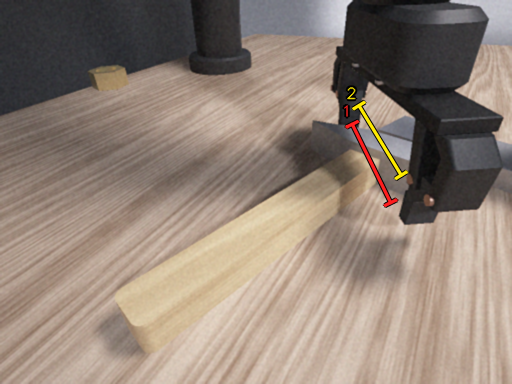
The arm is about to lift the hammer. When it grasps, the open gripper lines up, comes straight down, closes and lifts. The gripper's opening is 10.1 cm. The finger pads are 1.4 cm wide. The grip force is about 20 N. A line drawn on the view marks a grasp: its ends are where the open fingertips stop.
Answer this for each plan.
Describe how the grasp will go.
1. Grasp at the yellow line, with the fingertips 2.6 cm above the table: The fingers miss it, and close on air.
